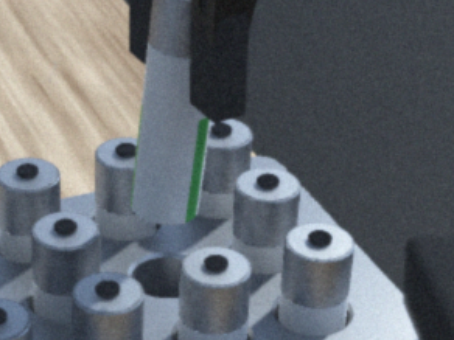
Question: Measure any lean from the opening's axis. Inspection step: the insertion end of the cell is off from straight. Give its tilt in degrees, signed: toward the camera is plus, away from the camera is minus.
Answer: 2°
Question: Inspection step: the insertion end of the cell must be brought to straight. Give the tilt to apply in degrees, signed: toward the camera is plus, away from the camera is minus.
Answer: -2°
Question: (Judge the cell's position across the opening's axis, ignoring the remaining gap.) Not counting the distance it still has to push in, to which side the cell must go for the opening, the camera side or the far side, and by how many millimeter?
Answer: To the far side, 3.7 mm.
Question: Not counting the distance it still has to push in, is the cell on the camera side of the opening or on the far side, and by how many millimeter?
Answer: On the camera side, 3.7 mm.
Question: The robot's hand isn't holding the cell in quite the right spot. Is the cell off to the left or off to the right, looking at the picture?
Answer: It's off to the left.
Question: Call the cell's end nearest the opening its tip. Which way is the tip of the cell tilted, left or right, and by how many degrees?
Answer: Left, 5 degrees
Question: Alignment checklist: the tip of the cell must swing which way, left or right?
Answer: right
